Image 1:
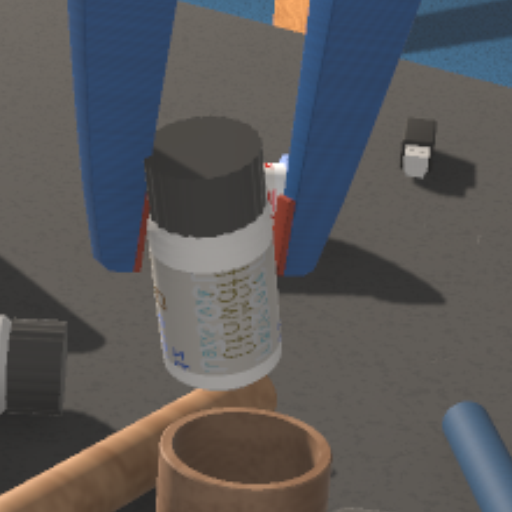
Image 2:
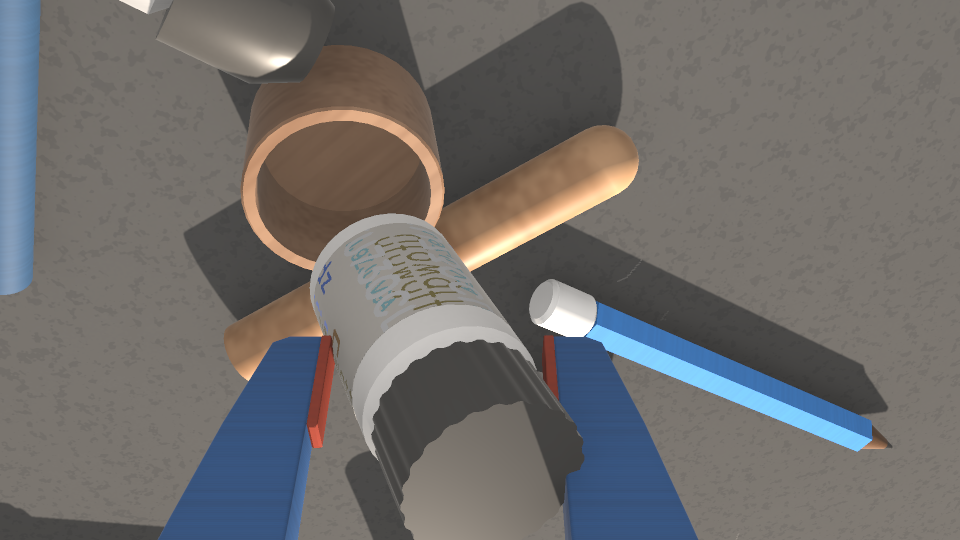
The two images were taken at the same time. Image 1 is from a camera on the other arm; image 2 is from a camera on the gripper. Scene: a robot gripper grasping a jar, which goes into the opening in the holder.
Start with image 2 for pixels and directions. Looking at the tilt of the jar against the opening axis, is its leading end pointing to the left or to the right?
Left
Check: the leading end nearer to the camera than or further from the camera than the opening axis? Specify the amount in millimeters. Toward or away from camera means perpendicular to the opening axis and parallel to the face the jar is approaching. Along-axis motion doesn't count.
2 mm further
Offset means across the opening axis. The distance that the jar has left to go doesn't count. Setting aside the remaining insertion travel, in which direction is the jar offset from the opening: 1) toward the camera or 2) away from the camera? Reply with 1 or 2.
2
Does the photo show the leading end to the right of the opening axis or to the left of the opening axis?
Right
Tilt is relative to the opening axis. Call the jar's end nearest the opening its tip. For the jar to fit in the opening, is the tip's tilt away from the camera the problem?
Yes
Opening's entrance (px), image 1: [246, 446]
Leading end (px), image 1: [223, 359]
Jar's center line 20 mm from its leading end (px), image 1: [214, 274]
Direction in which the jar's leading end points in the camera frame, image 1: [0.08, 0.85, 0.53]
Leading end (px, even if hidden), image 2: [380, 275]
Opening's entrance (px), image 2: [344, 197]
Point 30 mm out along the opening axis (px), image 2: [347, 318]
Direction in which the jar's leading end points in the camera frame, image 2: [-0.35, -0.47, 0.81]
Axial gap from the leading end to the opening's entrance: 18 mm
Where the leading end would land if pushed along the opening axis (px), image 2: [375, 207]
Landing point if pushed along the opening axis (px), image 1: [217, 444]
